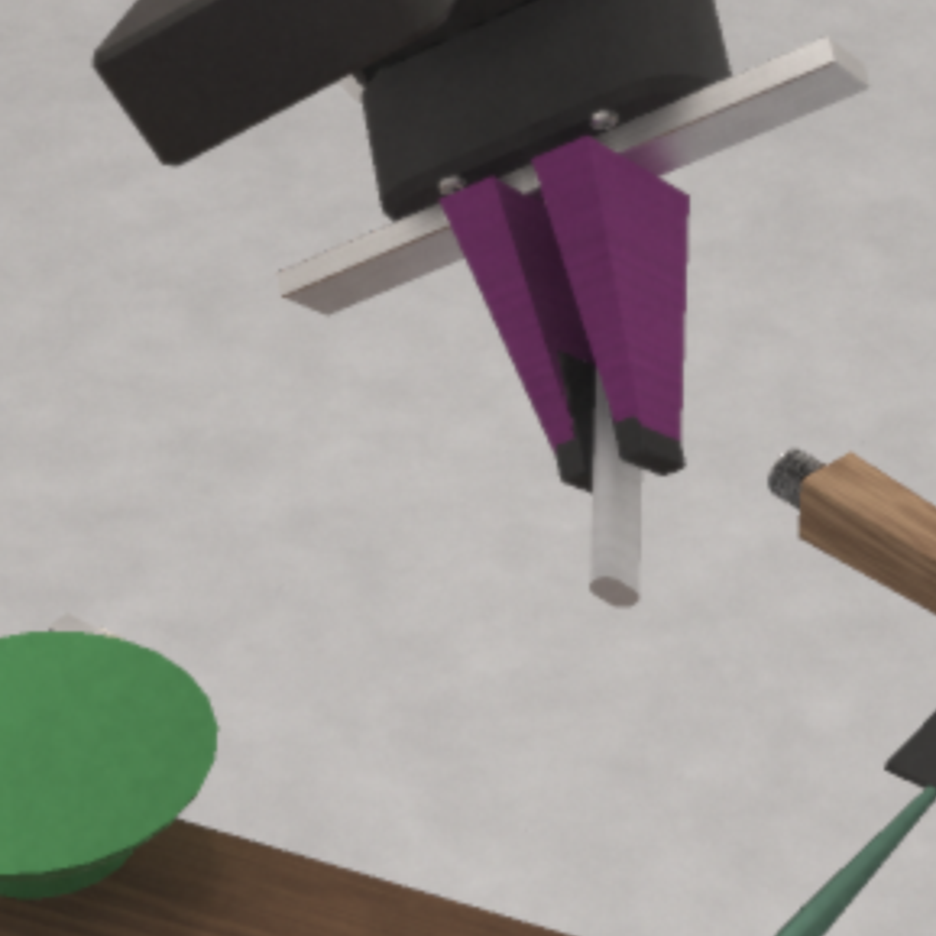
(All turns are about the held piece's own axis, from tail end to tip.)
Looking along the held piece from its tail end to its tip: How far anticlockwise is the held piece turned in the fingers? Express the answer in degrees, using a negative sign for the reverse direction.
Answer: -14
